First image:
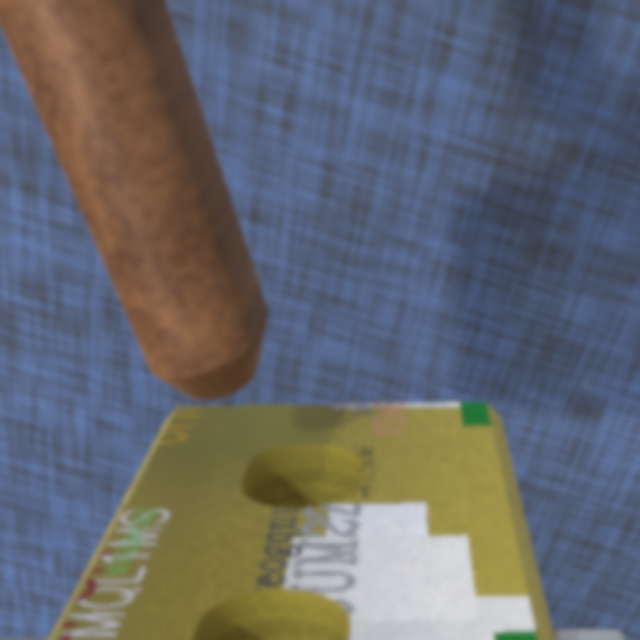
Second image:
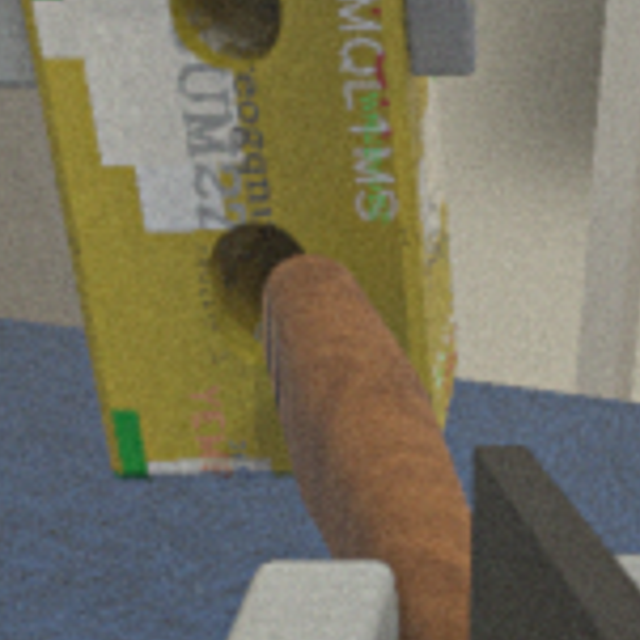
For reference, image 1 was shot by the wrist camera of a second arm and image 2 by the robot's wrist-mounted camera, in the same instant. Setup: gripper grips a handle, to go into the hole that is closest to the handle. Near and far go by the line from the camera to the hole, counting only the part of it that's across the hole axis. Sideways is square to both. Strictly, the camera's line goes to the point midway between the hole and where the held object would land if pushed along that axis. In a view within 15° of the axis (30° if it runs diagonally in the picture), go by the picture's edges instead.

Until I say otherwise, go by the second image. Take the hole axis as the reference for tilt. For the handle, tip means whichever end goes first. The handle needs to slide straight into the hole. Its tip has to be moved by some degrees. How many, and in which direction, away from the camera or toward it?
13 degrees, toward the camera.
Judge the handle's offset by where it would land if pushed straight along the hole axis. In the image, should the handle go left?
Yes
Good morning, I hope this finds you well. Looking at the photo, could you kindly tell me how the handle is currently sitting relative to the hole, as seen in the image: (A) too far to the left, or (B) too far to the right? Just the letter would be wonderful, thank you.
B
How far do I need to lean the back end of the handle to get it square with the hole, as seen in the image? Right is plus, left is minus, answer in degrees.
-7°
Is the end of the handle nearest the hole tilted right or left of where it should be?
left
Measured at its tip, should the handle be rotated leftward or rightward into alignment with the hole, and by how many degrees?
Rightward, 7°
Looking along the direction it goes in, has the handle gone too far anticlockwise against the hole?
No
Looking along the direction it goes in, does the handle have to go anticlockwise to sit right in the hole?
Yes
